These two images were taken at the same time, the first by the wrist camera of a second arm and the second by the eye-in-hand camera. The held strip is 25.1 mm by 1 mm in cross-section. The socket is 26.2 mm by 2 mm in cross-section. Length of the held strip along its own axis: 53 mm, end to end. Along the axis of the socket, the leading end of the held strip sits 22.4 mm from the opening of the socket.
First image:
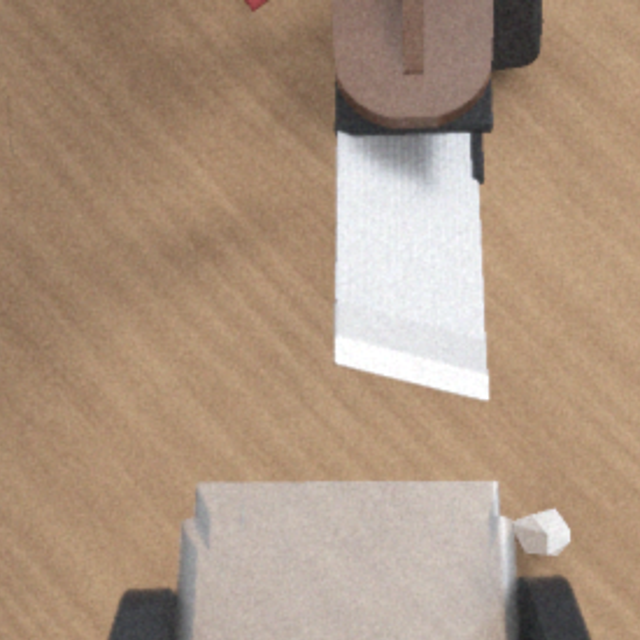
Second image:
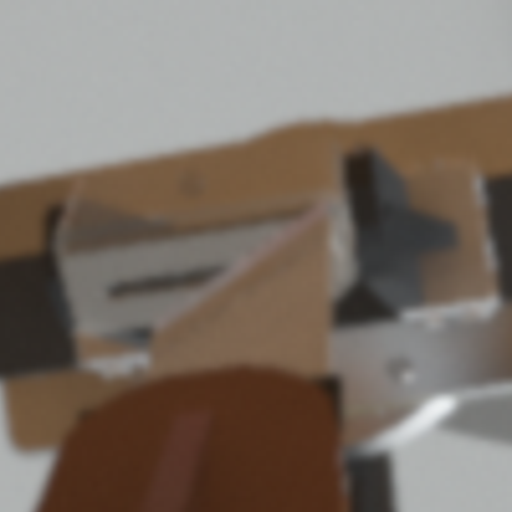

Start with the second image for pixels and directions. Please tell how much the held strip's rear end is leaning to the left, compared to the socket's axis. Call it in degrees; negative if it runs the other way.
0

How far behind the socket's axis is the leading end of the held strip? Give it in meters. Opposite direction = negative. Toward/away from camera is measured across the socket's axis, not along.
-0.0140

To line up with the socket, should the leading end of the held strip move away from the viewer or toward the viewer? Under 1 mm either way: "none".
Away

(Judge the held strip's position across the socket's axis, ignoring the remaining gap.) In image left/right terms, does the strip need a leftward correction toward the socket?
Yes

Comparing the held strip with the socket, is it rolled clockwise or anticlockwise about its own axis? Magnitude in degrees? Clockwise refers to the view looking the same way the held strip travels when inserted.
Anticlockwise, 28°

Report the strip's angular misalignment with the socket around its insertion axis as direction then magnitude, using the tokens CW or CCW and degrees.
CCW 28

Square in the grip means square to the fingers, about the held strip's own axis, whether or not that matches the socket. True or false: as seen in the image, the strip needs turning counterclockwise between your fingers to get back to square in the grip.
False

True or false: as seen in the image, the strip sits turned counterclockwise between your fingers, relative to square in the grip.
True

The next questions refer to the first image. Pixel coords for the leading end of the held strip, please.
(413, 383)

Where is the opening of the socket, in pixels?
(347, 499)

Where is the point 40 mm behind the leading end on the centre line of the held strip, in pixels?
(409, 154)

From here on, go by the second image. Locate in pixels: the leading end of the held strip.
(242, 263)

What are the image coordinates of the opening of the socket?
(201, 277)

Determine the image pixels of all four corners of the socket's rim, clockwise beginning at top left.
(103, 285), (298, 255), (300, 269), (107, 299)

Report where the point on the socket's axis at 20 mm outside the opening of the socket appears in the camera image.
(188, 352)

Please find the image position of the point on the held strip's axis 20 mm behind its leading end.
(232, 349)

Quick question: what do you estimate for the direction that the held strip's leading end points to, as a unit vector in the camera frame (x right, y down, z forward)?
[0.07, -0.44, 0.90]

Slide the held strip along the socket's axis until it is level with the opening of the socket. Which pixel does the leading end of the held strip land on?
(251, 185)

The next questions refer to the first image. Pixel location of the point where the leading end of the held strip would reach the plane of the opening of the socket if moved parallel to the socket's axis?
(415, 530)

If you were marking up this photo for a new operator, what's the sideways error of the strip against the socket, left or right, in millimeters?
Right, 8.9 mm

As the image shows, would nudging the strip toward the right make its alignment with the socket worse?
Yes
